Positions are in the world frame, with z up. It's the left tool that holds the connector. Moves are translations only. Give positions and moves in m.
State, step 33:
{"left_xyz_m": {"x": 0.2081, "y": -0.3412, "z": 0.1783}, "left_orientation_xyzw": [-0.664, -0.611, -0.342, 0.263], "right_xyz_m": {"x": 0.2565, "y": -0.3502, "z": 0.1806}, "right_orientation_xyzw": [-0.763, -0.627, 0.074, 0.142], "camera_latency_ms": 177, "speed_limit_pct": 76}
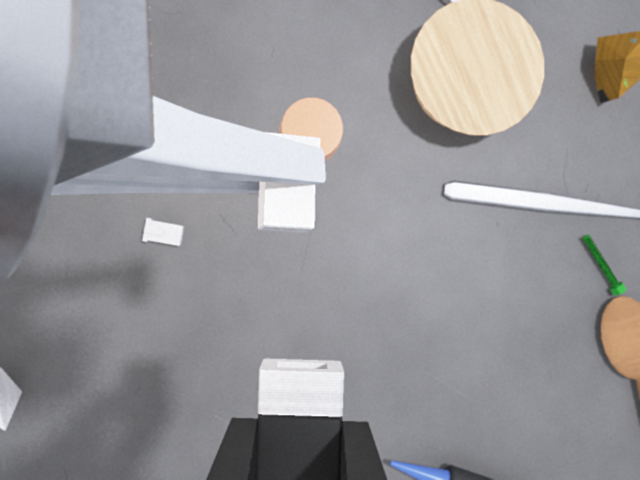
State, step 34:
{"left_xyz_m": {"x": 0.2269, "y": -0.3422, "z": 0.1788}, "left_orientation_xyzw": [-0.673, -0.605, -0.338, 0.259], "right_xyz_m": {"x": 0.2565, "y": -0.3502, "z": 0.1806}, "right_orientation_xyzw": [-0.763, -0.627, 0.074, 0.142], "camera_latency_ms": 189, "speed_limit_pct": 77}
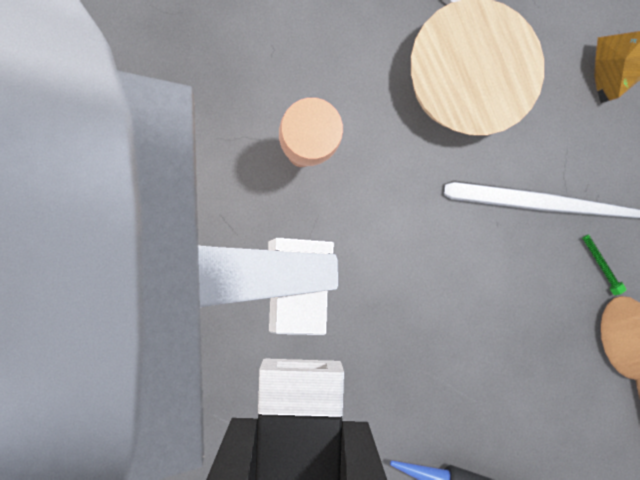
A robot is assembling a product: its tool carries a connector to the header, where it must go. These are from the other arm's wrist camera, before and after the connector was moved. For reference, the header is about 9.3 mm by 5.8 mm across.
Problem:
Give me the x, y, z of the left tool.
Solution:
{"x": 0.2269, "y": -0.3422, "z": 0.1788}
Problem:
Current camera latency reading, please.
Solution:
189 ms
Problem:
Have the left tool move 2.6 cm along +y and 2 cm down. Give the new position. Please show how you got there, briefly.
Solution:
Now at {"x": 0.2269, "y": -0.3422, "z": 0.1788}
Move by {"x": 0.0000, "y": 0.0260, "z": -0.0200}
x: 0.2269 + 0.0000 = 0.2269
y: -0.3422 + 0.0260 = -0.3162
z: 0.1788 - 0.0200 = 0.1588
Answer: {"x": 0.2269, "y": -0.3162, "z": 0.1588}
